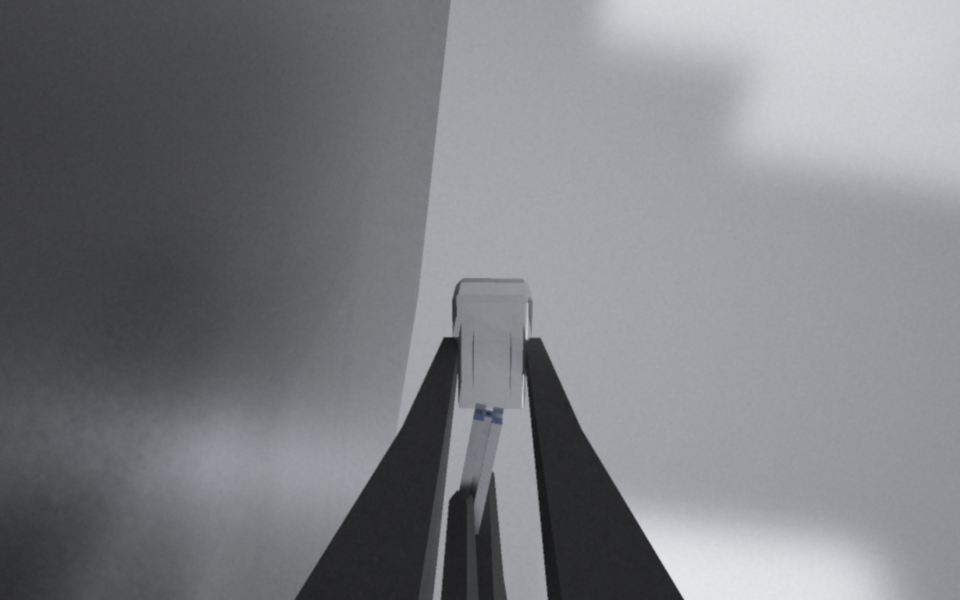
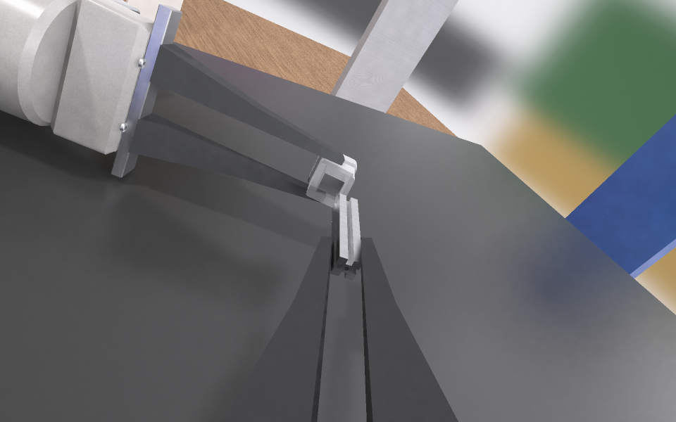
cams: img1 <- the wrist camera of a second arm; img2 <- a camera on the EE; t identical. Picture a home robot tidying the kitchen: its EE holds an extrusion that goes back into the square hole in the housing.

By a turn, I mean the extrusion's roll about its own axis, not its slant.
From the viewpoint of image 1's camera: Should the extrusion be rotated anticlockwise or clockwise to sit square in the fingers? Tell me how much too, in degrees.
Clockwise, 22°
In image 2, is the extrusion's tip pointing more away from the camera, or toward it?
Away
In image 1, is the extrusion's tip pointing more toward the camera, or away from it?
Toward
